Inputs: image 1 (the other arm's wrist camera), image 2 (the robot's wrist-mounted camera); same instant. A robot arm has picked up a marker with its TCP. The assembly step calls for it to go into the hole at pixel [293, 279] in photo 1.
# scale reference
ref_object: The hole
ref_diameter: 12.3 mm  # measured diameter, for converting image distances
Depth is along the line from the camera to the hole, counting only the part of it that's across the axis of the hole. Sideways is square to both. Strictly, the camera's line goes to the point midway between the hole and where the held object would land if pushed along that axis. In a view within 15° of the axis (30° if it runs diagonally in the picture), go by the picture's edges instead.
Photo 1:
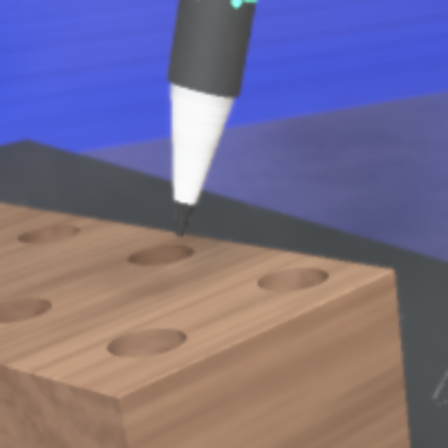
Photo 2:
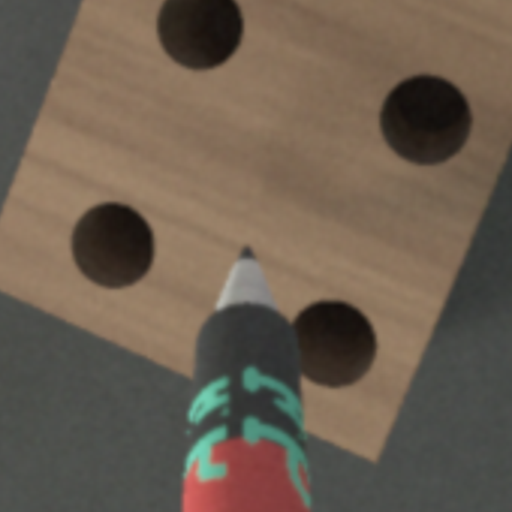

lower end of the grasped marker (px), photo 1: (179, 236)
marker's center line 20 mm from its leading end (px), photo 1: (199, 110)
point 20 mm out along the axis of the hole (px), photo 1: (277, 159)
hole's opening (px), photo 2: (332, 343)
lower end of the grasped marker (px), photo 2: (246, 249)
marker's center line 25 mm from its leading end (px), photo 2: (246, 355)
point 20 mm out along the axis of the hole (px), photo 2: (316, 388)
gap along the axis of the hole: 10.4 mm
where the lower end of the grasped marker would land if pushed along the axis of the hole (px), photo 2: (259, 234)
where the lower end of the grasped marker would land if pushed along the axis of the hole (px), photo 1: (189, 297)
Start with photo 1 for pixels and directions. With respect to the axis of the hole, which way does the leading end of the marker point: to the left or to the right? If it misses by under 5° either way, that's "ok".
left
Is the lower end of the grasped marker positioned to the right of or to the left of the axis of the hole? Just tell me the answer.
left
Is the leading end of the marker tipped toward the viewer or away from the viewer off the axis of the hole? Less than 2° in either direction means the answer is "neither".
neither
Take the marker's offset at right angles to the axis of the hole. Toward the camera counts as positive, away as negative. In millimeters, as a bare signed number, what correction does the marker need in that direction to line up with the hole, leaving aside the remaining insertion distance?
-2.8
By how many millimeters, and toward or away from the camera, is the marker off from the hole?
2.8 mm toward the camera.
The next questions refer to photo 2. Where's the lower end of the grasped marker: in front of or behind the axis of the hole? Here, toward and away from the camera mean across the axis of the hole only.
in front
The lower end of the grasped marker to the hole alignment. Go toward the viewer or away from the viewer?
away
